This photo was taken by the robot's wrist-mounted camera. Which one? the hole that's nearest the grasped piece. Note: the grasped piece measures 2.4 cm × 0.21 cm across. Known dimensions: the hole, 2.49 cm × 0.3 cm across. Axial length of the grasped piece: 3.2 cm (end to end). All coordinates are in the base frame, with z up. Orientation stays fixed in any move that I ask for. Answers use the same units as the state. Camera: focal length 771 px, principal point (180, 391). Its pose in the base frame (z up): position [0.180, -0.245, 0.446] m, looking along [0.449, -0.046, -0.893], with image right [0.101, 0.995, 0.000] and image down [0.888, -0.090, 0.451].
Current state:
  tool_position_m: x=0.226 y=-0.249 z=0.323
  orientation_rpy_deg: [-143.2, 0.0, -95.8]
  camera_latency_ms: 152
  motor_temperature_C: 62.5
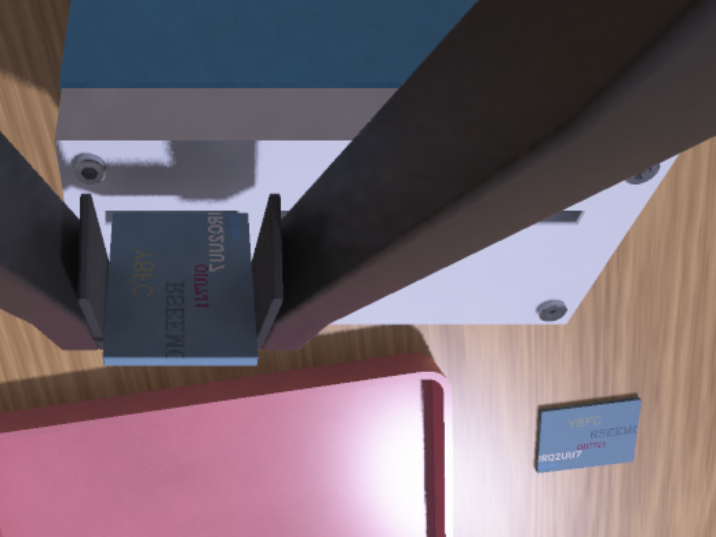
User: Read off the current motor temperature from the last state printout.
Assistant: 62.5 C

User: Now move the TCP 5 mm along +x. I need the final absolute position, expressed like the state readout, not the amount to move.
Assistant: x=0.231 y=-0.249 z=0.323

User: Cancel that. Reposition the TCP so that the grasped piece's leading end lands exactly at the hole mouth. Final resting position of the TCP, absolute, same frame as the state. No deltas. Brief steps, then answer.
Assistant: Now at x=0.226 y=-0.249 z=0.323
Move by x=0.002 y=-0.002 z=-0.007
x: 0.226 + 0.002 = 0.228
y: -0.249 - 0.002 = -0.251
z: 0.323 - 0.007 = 0.316
Answer: x=0.228 y=-0.251 z=0.316
